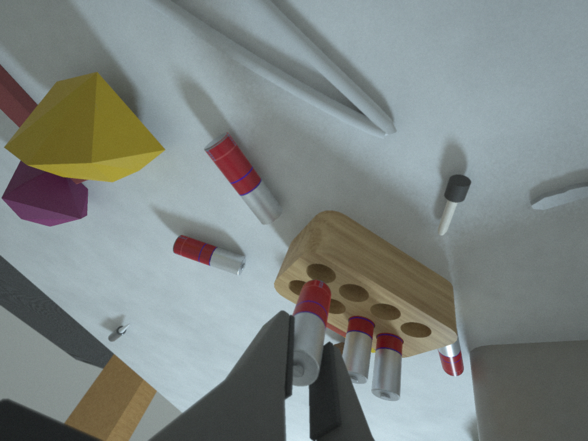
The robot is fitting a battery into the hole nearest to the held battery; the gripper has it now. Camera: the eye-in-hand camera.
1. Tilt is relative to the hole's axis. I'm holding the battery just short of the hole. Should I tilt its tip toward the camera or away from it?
Toward the camera.
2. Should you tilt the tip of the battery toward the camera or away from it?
toward
